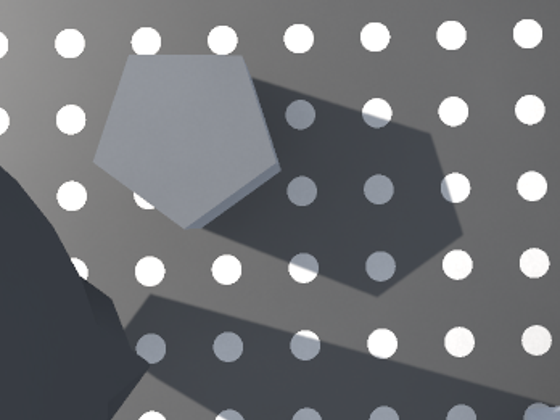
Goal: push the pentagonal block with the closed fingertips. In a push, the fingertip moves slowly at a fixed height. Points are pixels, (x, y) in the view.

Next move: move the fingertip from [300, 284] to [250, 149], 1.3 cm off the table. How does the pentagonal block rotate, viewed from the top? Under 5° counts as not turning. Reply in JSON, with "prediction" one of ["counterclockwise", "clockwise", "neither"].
{"prediction": "counterclockwise"}
